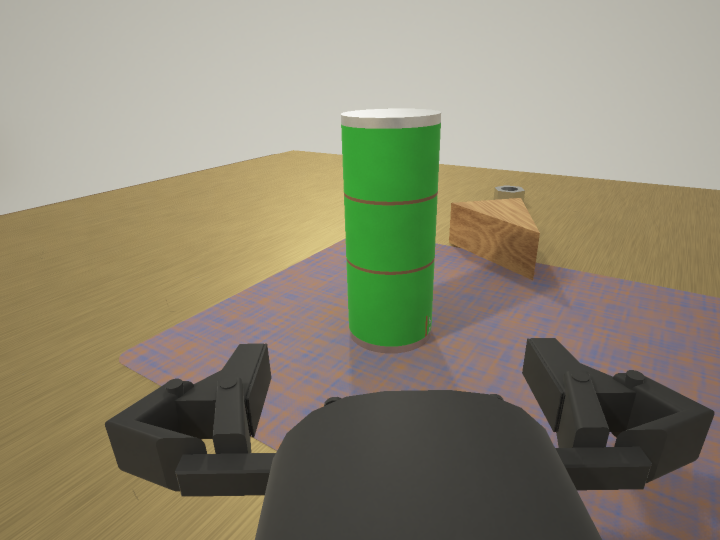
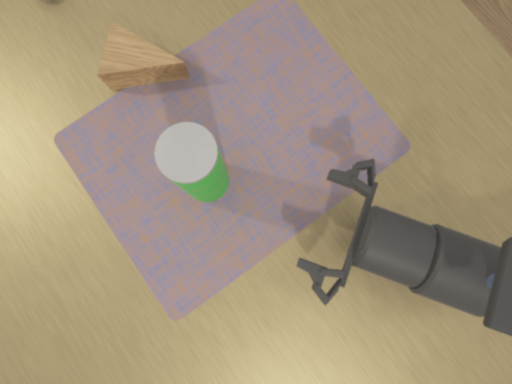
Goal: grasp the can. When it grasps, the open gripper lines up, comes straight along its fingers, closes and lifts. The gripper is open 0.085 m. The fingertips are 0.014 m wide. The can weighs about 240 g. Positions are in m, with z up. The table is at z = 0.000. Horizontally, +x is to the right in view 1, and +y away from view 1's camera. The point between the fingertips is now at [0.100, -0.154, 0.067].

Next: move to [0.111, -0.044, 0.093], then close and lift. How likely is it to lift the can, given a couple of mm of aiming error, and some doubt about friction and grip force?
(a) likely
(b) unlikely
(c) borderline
b
